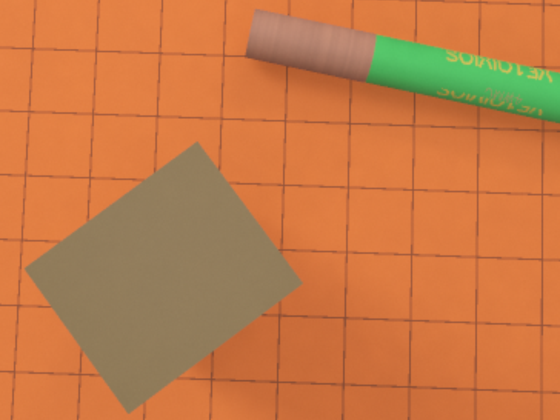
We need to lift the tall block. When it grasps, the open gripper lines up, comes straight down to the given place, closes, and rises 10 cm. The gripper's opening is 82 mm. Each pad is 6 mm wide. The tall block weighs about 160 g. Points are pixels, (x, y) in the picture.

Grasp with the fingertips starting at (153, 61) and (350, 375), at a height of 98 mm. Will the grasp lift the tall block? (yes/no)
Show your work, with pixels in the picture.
Way in: clear.
The fingers overlap it by 23 mm from their tips.
Width at the pads: 34 mm
Once gripped, the pads press on it head-on.
Weight: about 160 g
Center of mass: (177, 271), 21 mm horizontally from the middle of where it's gripped
The pads can hold that.
Answer: yes
